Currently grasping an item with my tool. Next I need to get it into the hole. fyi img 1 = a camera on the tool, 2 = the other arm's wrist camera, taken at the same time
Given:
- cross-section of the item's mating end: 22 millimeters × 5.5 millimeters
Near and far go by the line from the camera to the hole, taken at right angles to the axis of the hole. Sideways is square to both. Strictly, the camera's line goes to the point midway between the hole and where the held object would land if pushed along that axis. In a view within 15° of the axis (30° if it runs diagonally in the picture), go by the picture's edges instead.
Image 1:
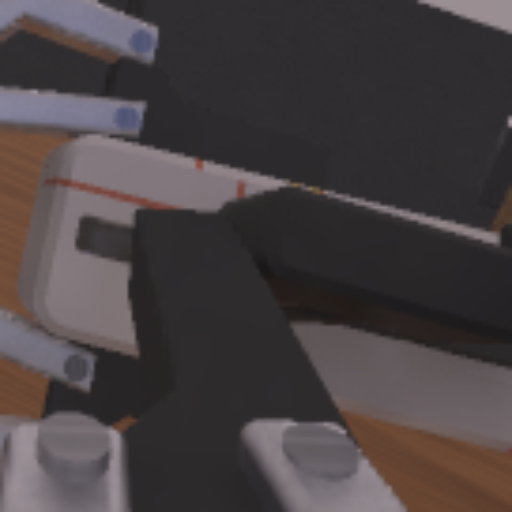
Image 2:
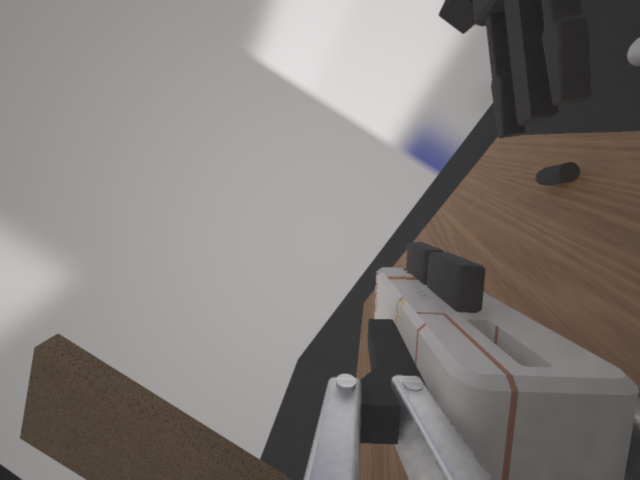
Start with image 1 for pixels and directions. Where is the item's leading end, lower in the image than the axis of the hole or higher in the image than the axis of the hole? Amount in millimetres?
2.1 mm lower
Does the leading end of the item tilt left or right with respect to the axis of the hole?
left
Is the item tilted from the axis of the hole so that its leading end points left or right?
left
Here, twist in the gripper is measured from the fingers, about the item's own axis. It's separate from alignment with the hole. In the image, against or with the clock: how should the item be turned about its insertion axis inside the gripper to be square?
against the clock
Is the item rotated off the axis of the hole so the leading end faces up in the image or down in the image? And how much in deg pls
6° down
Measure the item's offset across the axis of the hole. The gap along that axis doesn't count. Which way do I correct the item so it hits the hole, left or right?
right
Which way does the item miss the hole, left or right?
left
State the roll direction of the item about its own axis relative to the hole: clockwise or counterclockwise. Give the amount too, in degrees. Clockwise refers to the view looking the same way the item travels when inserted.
1° clockwise
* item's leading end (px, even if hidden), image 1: (213, 281)
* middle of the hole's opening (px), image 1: (141, 247)
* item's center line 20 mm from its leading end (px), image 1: (285, 274)
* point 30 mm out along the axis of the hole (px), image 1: (182, 256)
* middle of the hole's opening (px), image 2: (502, 339)
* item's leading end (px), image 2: (537, 120)
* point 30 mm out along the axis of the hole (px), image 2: (516, 213)
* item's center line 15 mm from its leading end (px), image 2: (529, 51)
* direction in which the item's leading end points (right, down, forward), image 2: [0.11, 0.99, 0.01]
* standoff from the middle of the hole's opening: 50.1 mm
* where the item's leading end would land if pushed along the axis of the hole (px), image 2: (513, 340)
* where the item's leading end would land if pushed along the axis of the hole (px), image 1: (137, 260)
